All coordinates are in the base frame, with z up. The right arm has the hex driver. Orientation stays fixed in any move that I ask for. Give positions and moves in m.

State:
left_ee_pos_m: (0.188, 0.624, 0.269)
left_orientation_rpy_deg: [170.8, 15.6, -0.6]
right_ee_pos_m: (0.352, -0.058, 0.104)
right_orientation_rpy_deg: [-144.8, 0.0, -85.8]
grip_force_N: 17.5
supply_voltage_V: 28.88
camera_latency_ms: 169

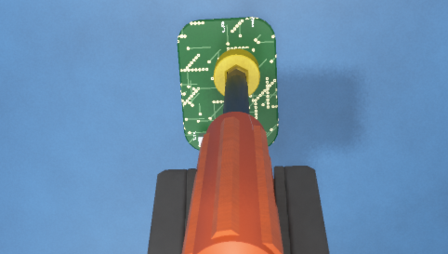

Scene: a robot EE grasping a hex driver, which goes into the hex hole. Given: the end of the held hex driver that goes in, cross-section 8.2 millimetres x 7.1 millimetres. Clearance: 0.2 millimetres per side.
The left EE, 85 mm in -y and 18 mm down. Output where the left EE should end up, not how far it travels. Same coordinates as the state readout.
(0.188, 0.539, 0.251)
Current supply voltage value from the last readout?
28.88 V
